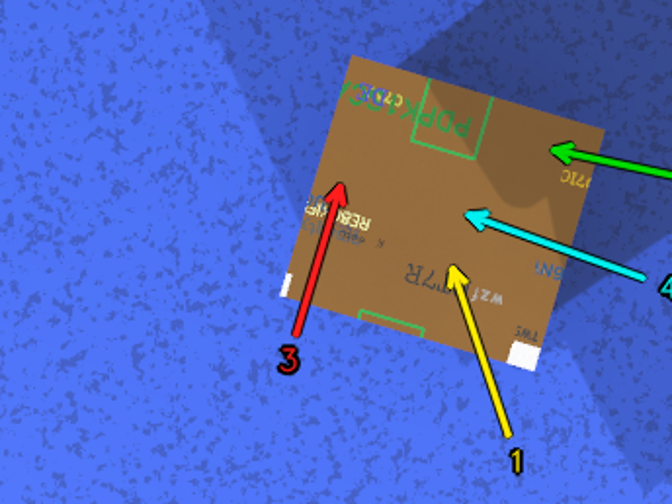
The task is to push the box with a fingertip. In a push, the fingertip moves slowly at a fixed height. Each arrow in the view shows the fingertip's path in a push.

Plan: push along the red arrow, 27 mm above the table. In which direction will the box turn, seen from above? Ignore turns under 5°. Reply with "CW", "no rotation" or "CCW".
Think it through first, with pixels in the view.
The push goes from [296, 334] to [340, 186].
In the view, it goes mostly up.
The center of mass is at [447, 208].
The push's line passes left of the center of mass.
Pushing up, left of the center of mass, turns it clockwise.
Answer: CW
